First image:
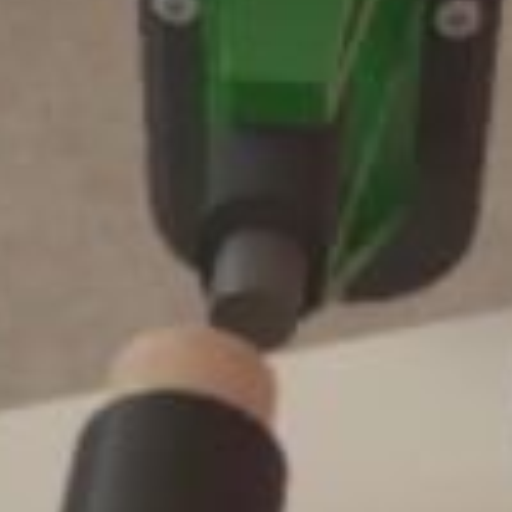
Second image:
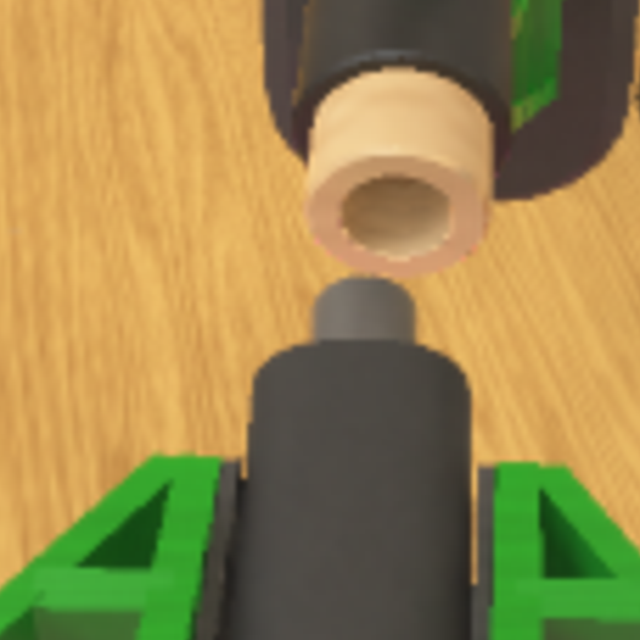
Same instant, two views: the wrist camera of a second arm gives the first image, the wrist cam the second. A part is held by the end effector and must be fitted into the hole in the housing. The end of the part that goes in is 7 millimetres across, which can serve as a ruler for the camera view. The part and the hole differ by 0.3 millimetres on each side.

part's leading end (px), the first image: x=251, y=322
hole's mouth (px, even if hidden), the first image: x=195, y=382
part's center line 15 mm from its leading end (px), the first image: x=273, y=203
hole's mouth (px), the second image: x=397, y=217
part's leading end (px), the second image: x=365, y=308
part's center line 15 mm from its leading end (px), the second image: x=357, y=490
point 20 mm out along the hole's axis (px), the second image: x=380, y=449
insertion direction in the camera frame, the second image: [-0.02, -0.68, 0.73]
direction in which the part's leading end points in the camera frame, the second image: [-0.04, -0.70, 0.71]
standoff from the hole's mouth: 5 mm
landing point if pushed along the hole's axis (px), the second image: x=369, y=255
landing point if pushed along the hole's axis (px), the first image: x=244, y=367
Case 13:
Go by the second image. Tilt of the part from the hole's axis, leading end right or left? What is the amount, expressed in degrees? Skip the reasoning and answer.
2 degrees left
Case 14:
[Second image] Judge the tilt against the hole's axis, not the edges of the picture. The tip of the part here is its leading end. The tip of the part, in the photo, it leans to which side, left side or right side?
left
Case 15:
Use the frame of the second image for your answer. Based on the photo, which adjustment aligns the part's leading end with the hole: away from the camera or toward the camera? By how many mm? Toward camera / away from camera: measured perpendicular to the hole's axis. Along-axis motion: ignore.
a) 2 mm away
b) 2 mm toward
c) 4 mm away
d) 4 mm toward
d
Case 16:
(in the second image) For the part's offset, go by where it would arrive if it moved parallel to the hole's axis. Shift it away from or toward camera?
Toward
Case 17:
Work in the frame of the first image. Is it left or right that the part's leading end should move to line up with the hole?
left
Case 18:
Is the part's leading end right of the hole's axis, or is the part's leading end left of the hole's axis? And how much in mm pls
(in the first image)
3 mm right
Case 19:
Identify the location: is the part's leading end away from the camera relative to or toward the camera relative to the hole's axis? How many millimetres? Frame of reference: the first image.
2 mm toward
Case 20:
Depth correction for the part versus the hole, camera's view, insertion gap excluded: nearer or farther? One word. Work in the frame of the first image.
farther
